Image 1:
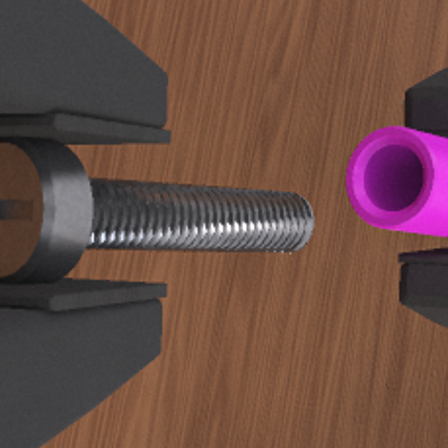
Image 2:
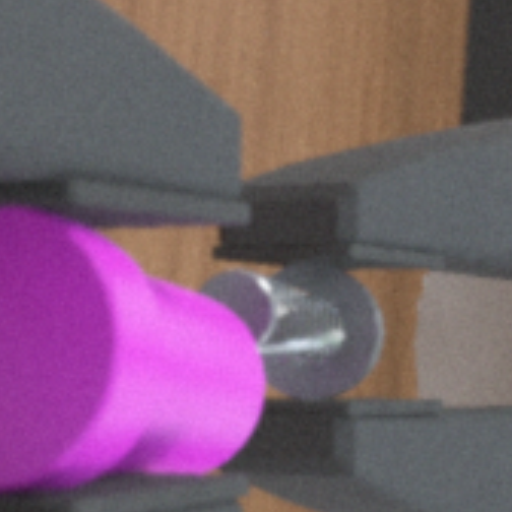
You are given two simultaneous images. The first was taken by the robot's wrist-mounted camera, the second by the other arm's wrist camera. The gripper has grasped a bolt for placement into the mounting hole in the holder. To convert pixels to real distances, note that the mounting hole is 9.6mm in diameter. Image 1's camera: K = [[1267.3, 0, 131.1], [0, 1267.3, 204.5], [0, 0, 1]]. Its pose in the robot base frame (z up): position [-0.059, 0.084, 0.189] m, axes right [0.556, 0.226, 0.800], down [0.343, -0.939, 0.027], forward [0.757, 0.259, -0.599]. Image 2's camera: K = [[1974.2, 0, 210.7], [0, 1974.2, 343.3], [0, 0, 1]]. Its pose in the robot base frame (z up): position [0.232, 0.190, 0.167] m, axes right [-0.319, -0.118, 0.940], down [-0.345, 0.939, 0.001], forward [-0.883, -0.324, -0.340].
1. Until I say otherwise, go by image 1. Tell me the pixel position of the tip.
(290, 222)
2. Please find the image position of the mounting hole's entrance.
(389, 177)
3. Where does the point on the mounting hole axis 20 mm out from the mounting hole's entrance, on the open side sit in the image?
(312, 161)
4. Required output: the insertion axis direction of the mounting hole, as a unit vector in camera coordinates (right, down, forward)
[0.65, 0.08, 0.76]
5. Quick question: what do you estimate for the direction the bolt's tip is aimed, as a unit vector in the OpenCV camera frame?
[0.70, 0.04, 0.71]
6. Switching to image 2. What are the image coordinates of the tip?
(233, 311)
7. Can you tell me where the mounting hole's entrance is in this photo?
(175, 385)
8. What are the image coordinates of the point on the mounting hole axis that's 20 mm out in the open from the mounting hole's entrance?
(240, 399)
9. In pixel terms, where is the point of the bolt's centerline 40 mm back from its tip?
(306, 329)
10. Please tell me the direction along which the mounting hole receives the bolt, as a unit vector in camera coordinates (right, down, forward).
[-0.27, -0.08, -0.96]
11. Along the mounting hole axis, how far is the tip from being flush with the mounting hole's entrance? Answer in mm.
22 mm
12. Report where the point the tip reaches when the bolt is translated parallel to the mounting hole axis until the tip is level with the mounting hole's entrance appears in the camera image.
(161, 284)
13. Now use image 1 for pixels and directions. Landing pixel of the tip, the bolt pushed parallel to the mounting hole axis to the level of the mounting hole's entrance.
(376, 233)
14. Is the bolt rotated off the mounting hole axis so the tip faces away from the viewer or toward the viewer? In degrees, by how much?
Toward, 3.4 degrees
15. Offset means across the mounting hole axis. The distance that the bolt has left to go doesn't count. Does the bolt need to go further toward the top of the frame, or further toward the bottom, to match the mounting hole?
Further toward the top
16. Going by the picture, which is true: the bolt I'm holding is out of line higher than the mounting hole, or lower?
lower
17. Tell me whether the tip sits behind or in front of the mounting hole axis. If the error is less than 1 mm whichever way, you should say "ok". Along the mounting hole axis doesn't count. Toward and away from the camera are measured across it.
ok
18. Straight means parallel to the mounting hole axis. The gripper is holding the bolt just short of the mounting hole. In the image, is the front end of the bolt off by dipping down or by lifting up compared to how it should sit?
up
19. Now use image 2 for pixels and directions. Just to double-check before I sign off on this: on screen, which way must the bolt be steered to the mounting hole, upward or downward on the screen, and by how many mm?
Downward, 7 mm
